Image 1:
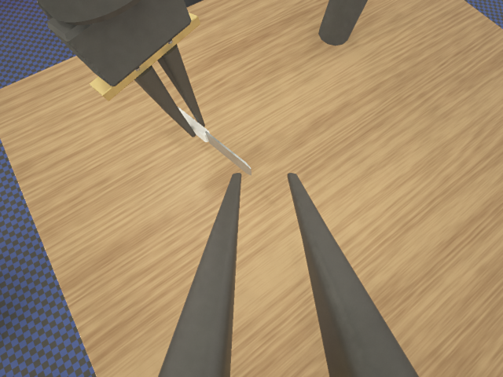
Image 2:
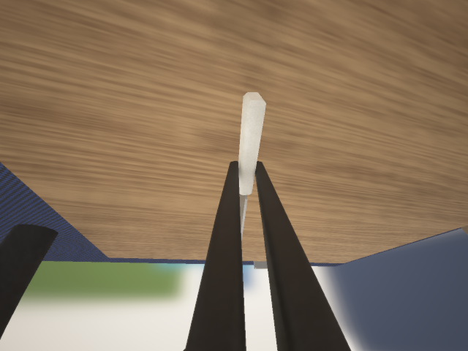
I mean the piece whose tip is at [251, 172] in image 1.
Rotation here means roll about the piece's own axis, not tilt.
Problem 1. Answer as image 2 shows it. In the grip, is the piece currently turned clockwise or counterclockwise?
Counterclockwise

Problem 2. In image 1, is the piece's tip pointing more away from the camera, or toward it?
Toward

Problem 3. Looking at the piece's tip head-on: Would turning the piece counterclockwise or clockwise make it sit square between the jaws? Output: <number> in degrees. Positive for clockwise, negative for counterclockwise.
-7
